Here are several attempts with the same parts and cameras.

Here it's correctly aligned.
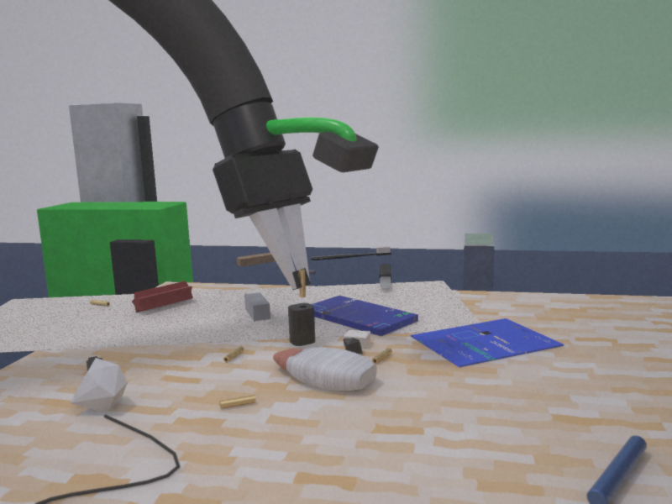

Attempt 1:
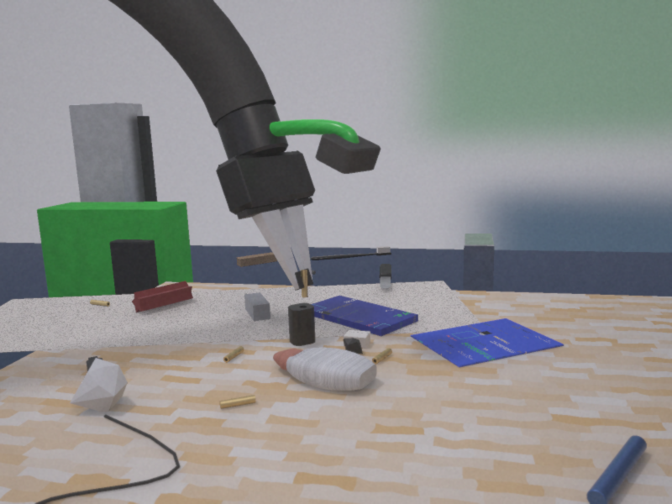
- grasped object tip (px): (304, 297)
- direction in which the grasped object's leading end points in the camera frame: [0.04, 1.00, 0.03]

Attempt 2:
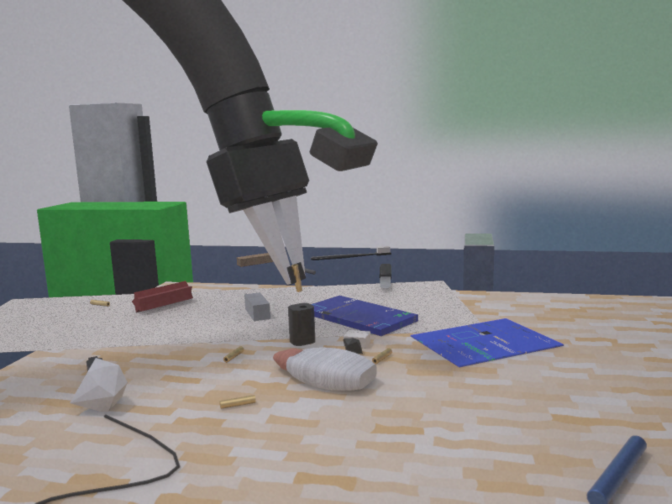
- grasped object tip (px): (299, 290)
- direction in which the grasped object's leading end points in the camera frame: [0.16, 0.91, 0.37]

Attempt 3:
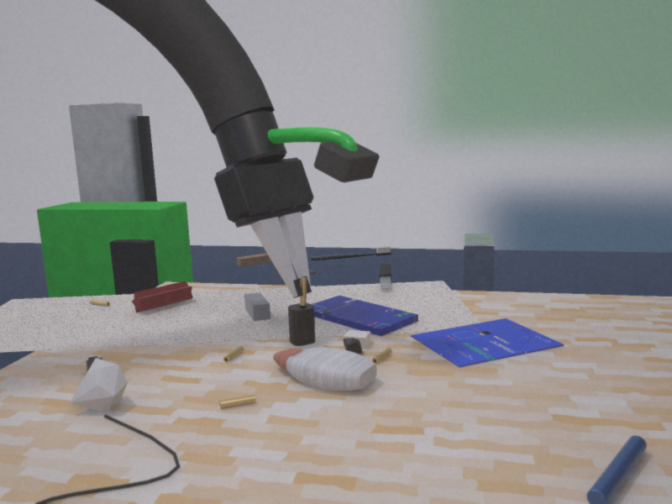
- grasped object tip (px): (303, 304)
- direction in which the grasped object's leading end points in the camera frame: [-0.02, 0.99, 0.12]

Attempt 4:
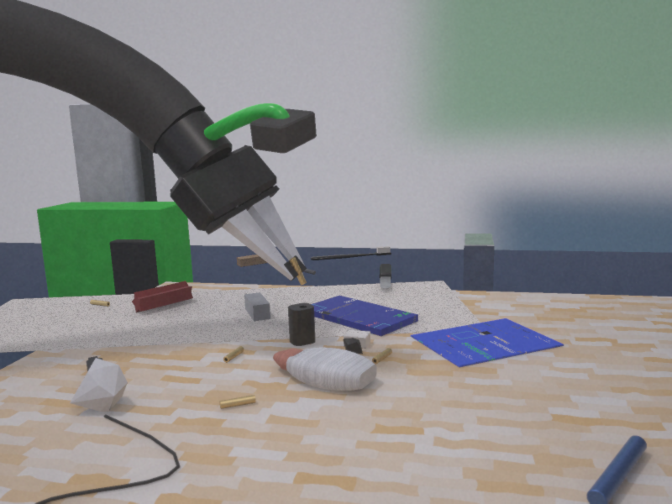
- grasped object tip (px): (303, 283)
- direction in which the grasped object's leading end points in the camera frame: [0.39, 0.89, 0.25]

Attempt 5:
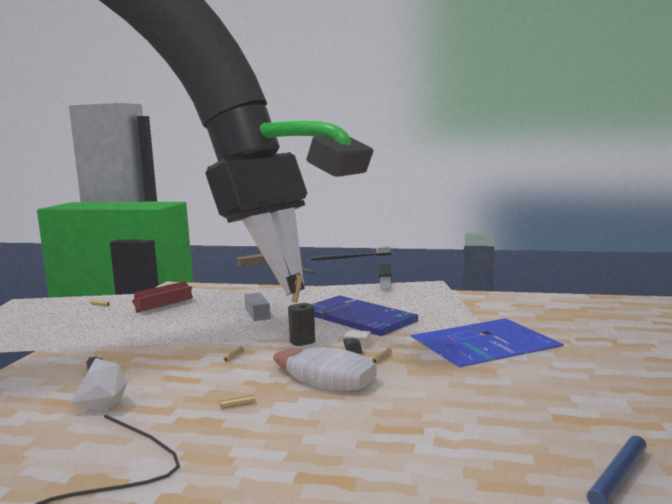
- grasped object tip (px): (294, 301)
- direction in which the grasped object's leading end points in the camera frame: [-0.21, 0.95, 0.22]
